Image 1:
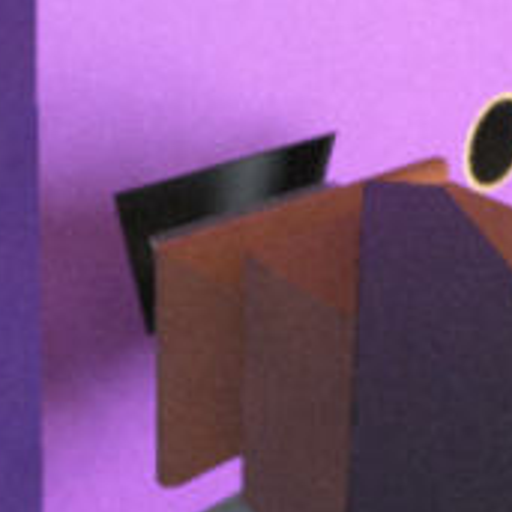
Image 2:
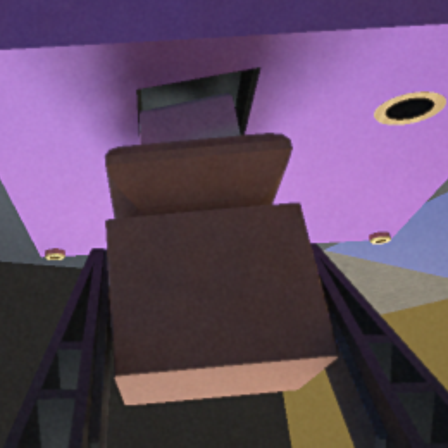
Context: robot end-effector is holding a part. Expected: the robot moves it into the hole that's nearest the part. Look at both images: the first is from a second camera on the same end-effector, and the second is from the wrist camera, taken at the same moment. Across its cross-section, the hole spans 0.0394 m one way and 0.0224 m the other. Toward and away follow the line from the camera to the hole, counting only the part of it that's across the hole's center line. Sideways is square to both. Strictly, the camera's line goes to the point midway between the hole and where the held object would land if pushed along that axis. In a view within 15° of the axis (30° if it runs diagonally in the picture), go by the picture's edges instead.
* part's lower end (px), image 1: (243, 260)
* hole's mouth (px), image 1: (232, 233)
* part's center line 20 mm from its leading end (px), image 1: (333, 318)
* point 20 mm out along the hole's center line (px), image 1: (320, 291)
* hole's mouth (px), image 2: (193, 120)
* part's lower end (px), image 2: (182, 134)
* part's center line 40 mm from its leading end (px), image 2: (211, 334)
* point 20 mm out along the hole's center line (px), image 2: (203, 209)
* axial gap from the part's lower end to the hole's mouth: 3 mm
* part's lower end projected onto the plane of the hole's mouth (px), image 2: (180, 120)
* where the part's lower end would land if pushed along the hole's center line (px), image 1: (229, 251)

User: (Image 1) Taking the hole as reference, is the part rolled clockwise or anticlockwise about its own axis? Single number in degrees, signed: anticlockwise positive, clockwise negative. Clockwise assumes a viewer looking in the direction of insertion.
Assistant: 0.0

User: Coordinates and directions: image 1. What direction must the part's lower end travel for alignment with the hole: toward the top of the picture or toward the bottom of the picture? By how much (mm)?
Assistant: up, 2 mm

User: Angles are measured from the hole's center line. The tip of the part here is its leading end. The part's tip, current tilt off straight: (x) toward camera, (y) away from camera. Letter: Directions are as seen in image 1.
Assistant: y

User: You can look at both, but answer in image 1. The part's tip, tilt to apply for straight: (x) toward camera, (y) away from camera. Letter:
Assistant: x

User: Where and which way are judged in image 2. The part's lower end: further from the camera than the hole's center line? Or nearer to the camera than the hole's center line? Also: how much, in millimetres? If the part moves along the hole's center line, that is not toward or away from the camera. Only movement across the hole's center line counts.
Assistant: nearer, 1 mm

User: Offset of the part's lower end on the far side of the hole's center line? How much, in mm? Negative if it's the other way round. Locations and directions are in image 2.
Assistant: -1

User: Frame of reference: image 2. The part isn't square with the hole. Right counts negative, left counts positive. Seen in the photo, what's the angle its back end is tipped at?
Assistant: -2.3°

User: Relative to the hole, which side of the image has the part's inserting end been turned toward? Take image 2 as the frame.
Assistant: Left

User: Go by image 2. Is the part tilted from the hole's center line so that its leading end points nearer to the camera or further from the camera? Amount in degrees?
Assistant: further, 0.7°
